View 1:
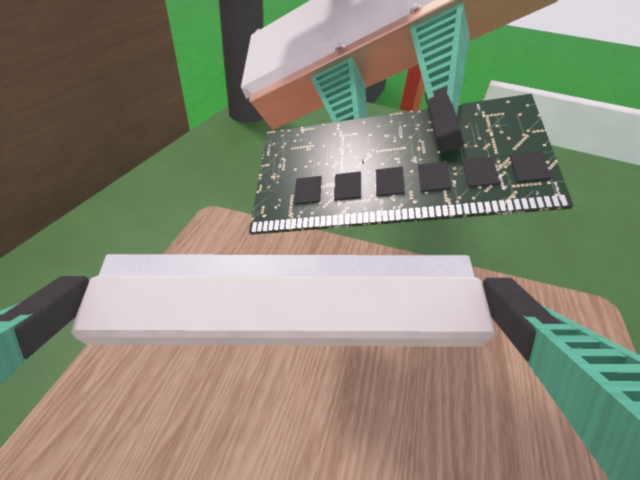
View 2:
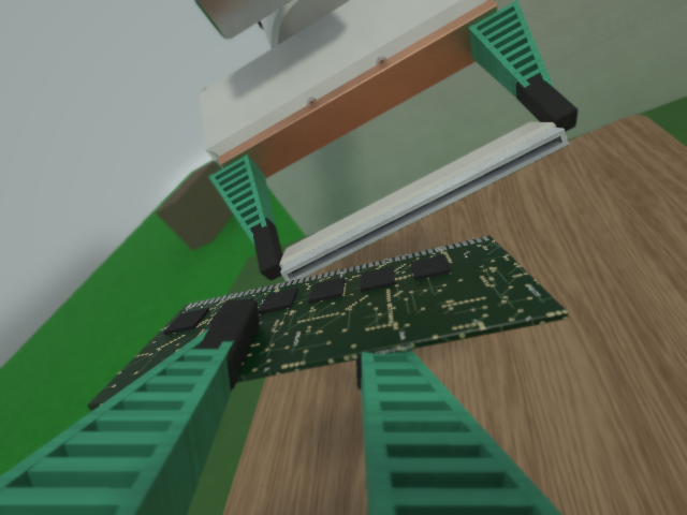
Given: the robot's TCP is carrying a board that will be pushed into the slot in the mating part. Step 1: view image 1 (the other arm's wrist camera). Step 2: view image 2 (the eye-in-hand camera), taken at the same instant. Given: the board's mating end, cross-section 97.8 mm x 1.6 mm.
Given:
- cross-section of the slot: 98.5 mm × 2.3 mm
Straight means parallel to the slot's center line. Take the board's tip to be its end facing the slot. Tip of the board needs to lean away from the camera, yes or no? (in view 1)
No
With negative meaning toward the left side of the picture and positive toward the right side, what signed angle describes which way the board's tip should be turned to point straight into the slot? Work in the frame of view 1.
+3°
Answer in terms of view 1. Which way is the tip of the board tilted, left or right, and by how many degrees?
Left, 3 degrees
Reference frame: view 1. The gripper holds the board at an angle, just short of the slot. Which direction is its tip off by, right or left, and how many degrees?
Left, 3 degrees
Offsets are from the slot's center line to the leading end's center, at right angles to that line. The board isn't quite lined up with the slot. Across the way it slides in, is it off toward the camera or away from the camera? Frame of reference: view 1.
away
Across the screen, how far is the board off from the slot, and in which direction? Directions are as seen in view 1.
32.4 mm to the right
